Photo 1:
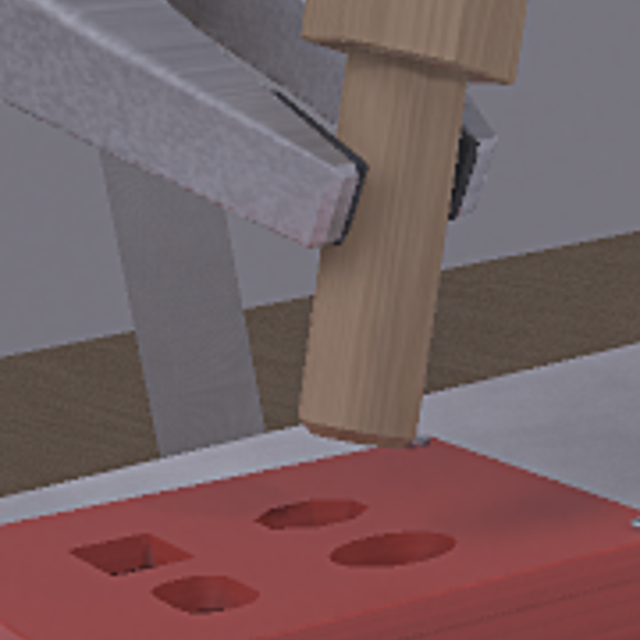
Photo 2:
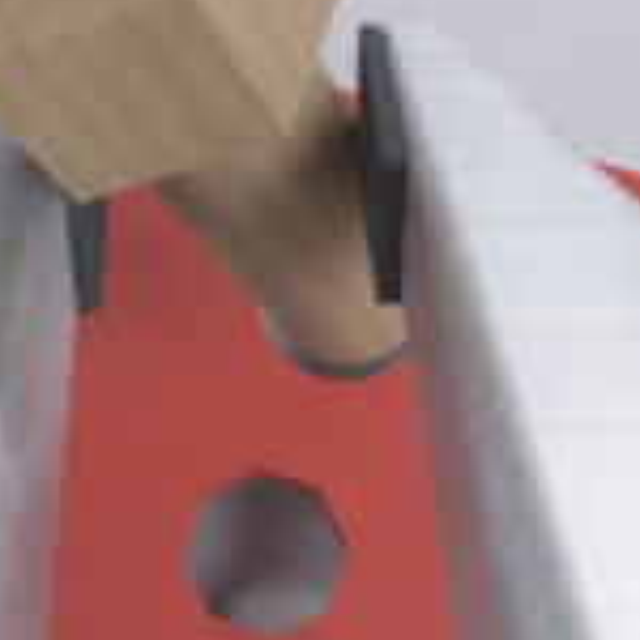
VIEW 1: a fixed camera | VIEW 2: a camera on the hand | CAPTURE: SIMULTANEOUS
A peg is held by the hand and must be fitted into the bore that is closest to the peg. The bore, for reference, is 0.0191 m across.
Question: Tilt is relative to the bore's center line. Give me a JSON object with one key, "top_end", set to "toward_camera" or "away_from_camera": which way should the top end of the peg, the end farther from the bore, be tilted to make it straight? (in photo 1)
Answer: {"top_end": "toward_camera"}
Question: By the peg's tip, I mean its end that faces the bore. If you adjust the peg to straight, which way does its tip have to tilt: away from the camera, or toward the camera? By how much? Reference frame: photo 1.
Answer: Away from the camera, 9 degrees
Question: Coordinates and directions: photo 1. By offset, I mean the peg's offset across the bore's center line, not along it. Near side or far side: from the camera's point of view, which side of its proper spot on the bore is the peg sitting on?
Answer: Far side
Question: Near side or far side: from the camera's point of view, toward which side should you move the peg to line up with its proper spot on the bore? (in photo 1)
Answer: Near side
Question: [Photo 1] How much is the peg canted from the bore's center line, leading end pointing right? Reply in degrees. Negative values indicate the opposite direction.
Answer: -17
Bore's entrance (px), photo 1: (393, 549)
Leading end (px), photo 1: (356, 440)
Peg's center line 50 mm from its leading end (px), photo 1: (402, 110)
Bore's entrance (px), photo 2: (342, 301)
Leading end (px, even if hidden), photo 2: (356, 289)
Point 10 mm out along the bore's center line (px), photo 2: (347, 275)
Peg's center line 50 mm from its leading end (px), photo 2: (190, 61)
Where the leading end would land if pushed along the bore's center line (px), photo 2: (346, 333)
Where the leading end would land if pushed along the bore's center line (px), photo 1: (373, 547)
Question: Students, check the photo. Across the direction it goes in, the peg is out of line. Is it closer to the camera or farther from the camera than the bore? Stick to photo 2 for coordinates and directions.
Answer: Closer
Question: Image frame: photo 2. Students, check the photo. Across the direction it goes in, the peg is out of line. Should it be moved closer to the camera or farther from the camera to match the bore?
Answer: Farther
